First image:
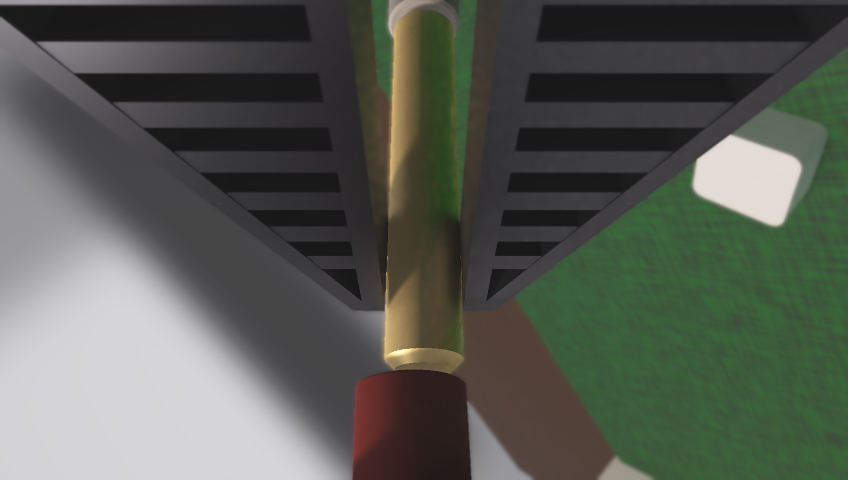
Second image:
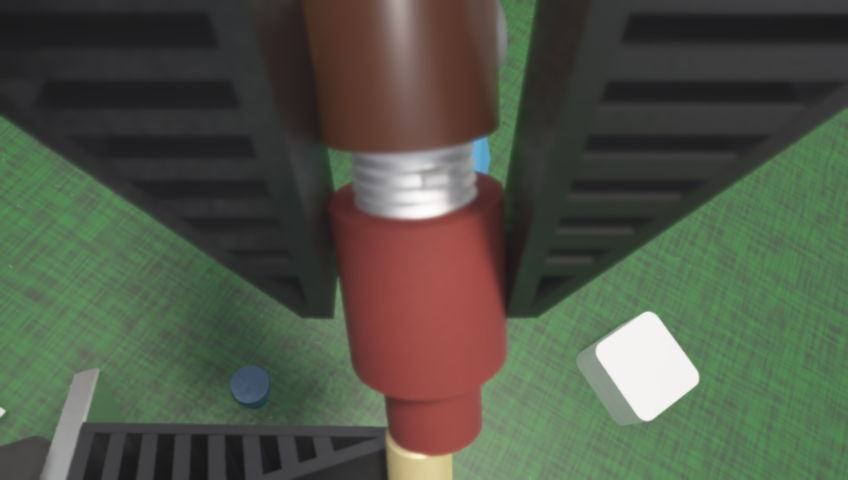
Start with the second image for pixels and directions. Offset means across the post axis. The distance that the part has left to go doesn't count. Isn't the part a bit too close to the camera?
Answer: Yes
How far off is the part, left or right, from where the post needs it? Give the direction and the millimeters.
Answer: 3 mm right
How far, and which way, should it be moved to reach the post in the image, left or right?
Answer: 3 mm left
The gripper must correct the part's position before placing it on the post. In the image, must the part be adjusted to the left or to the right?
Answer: To the left
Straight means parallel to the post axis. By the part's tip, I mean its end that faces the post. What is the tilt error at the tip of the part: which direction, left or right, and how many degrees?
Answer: Right, 3°
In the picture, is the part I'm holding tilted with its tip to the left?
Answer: No
